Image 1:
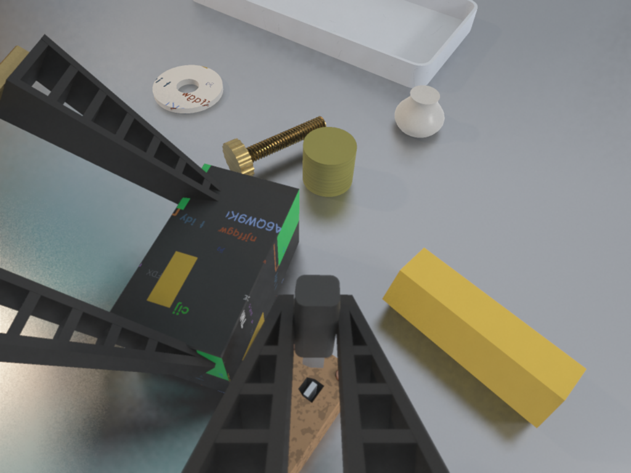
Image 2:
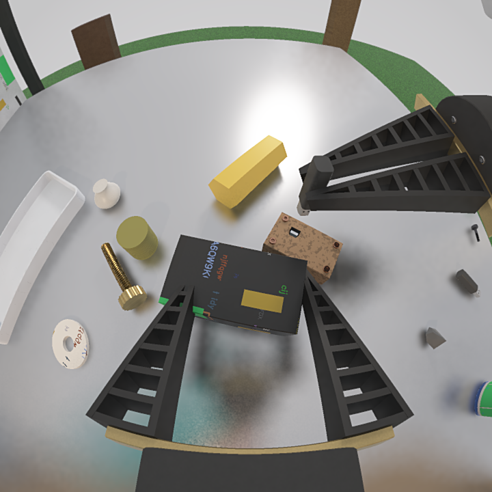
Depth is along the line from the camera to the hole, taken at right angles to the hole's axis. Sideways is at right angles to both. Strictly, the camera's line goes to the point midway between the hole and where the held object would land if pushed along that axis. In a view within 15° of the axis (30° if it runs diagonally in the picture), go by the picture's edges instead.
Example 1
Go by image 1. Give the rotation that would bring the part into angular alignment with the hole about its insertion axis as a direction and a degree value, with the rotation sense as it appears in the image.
clockwise 36 deg
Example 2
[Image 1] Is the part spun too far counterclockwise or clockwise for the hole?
Counterclockwise
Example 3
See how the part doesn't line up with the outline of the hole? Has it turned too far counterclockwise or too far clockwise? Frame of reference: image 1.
counterclockwise
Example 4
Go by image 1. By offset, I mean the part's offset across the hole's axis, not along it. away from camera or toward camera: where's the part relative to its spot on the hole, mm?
away from camera, 1 mm
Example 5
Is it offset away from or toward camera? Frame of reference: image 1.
Away
